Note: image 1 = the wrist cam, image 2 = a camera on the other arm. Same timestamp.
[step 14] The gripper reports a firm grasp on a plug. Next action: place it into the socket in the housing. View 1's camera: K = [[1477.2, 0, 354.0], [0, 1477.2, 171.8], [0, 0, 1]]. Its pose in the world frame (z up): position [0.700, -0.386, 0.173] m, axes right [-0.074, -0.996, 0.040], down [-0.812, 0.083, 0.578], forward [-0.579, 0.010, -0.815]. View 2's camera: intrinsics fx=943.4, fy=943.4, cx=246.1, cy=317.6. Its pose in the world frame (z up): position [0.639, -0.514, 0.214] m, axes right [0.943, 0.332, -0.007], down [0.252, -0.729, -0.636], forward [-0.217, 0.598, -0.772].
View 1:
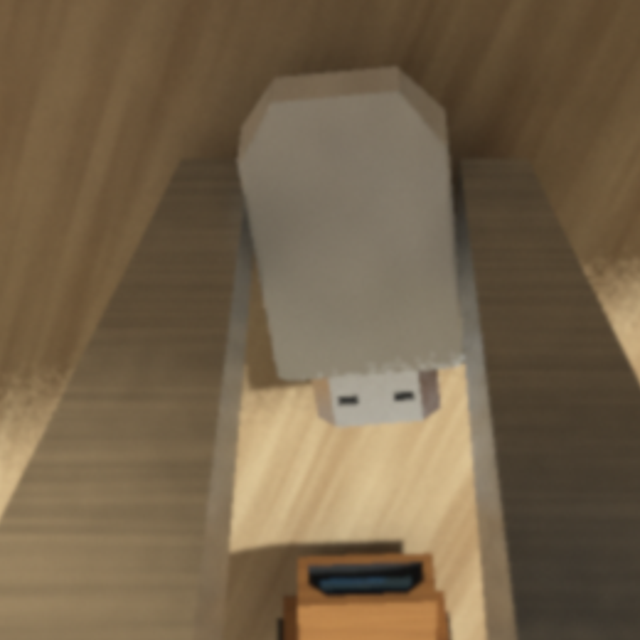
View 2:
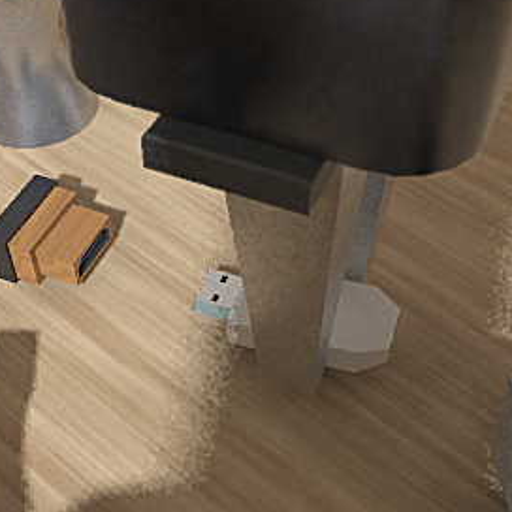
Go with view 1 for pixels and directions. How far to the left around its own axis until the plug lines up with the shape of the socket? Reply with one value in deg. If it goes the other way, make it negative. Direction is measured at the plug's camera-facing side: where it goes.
-2
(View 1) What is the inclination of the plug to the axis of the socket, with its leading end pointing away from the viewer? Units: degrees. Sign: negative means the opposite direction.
1
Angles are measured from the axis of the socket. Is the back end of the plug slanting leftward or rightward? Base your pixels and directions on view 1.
It slants leftward.
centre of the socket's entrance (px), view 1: [366, 579]
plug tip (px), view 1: [379, 411]
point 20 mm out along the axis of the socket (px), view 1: [367, 466]
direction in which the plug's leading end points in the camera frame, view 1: [0.11, 0.81, 0.58]
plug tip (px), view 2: [202, 291]
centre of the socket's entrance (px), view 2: [94, 250]
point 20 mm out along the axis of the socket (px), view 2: [169, 275]
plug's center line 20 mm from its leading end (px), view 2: [287, 310]
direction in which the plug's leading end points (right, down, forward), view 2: [-0.95, -0.22, 0.20]
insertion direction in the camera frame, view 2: [-0.92, -0.31, 0.26]
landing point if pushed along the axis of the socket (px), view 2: [91, 254]
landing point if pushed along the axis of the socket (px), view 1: [377, 578]
